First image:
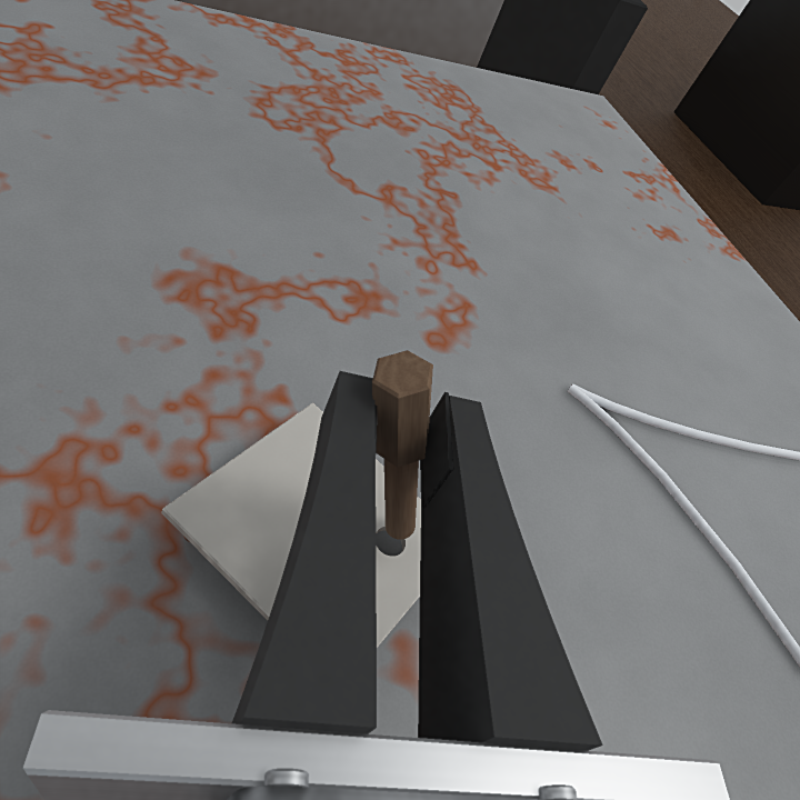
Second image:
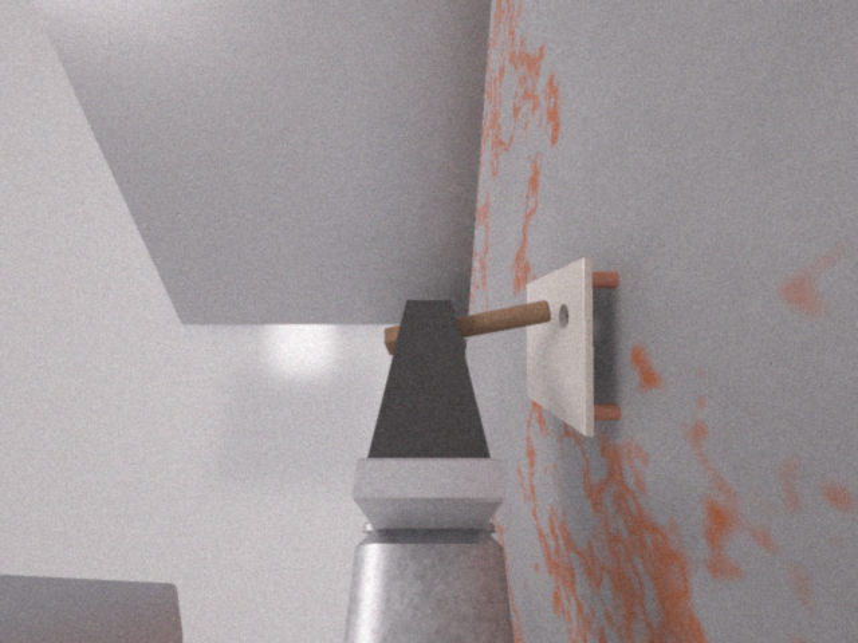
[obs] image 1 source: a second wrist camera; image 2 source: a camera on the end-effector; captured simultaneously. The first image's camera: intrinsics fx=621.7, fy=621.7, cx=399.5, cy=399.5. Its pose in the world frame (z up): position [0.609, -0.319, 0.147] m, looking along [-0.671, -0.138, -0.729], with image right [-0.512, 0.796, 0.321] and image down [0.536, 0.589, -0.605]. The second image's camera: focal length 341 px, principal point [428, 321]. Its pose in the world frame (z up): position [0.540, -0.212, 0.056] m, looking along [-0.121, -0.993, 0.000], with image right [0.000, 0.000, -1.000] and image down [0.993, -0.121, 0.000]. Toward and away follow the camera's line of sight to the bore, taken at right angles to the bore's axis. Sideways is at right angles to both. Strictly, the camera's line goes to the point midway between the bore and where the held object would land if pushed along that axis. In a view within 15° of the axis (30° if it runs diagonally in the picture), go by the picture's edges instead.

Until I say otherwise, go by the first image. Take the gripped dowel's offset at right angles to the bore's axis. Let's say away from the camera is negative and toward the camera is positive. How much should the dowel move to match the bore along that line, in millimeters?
+1.9 mm
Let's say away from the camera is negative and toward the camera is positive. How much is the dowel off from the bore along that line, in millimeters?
-1.9 mm
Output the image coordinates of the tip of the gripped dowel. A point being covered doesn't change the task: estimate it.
[400, 527]
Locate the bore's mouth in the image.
[390, 540]
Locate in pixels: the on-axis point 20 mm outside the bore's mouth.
[417, 501]
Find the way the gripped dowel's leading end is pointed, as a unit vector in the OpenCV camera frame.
[-0.01, 0.64, 0.76]
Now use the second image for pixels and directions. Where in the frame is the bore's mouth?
[563, 316]
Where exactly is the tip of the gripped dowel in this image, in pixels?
[549, 310]
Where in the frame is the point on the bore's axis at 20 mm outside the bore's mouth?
[501, 316]
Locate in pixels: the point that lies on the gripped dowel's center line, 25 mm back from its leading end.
[473, 325]
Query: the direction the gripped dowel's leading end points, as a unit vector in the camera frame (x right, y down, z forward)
[0.95, -0.19, -0.25]
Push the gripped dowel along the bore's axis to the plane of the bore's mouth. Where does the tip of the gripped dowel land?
[563, 310]
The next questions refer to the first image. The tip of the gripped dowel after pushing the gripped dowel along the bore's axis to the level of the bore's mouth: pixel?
[394, 535]
